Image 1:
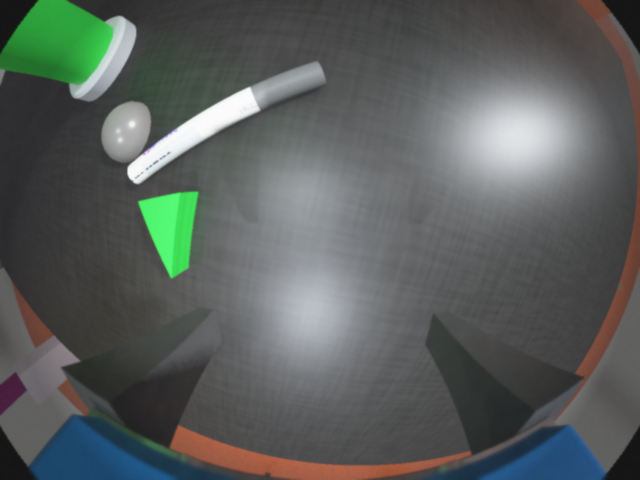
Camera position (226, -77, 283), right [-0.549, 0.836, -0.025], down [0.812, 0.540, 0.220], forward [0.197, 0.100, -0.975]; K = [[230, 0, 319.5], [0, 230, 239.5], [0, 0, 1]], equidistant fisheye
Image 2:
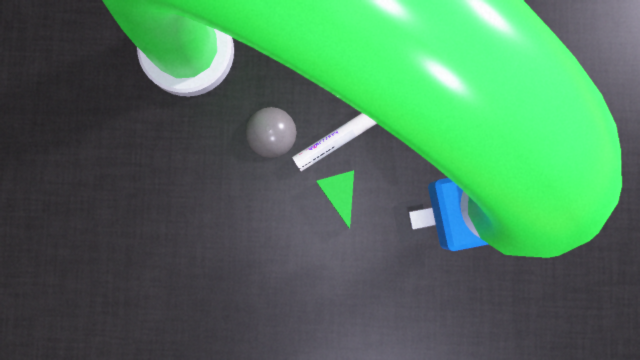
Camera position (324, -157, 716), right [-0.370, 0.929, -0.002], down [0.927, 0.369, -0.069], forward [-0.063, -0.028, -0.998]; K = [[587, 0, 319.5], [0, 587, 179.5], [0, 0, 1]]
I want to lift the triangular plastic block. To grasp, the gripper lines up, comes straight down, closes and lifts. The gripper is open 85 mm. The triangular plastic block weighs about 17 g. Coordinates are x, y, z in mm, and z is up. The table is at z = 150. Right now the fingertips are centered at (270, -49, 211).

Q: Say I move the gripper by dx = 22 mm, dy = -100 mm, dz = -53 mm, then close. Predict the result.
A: It's held firmly, and lifts cleanly.

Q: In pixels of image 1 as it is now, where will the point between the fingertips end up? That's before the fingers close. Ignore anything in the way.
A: (175, 220)

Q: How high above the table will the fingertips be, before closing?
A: 9 mm
